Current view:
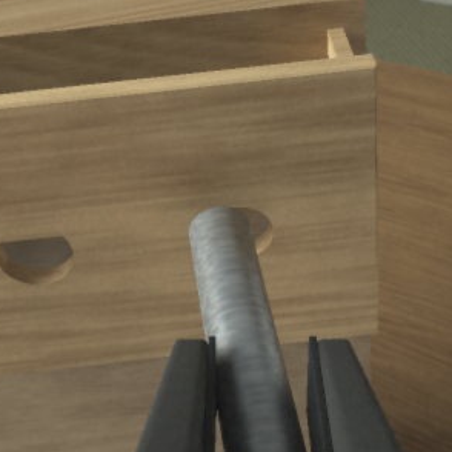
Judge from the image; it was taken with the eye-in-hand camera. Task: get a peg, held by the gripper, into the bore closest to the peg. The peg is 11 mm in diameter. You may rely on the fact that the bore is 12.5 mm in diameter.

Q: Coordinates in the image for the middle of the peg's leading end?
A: (219, 229)

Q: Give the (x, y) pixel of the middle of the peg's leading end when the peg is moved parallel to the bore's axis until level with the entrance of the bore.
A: (218, 209)

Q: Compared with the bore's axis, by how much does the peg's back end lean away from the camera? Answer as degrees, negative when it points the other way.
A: 5

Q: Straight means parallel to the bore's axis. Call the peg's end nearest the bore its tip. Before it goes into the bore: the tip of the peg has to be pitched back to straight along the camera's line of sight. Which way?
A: Away from the lens

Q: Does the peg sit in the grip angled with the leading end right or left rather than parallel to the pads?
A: left

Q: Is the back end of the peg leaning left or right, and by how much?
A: Right, 6°

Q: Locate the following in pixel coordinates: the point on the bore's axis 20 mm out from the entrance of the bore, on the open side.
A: (247, 313)

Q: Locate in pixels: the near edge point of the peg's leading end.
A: (217, 206)

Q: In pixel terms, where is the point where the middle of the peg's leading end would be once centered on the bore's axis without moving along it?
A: (242, 253)

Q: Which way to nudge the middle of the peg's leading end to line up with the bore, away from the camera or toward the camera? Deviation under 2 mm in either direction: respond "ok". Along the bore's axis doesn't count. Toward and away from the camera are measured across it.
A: away

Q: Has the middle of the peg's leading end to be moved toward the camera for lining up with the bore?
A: no

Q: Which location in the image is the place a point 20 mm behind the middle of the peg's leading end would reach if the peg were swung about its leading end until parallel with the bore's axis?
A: (224, 313)

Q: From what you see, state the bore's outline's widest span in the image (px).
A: 66 px

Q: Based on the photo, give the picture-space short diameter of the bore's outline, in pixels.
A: 50 px

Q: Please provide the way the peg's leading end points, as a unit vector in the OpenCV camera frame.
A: [-0.16, -0.55, 0.82]

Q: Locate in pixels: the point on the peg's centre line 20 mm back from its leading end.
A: (237, 320)

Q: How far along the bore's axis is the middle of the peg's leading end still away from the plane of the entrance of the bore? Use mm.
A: 5 mm

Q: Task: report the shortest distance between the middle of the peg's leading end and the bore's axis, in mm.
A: 7 mm
